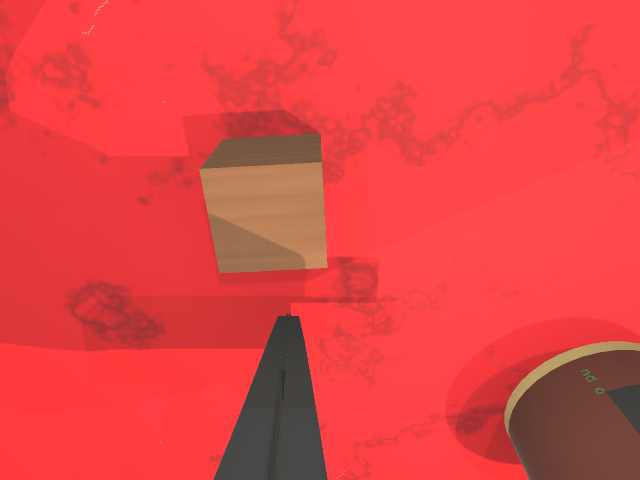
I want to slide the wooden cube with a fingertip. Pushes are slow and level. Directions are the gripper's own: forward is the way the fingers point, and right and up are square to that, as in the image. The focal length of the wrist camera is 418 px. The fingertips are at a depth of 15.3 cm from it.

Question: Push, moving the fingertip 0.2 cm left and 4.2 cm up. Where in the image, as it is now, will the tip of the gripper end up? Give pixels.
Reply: (278, 225)

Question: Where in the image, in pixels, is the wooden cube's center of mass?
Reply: (272, 199)

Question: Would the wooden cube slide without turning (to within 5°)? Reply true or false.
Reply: true
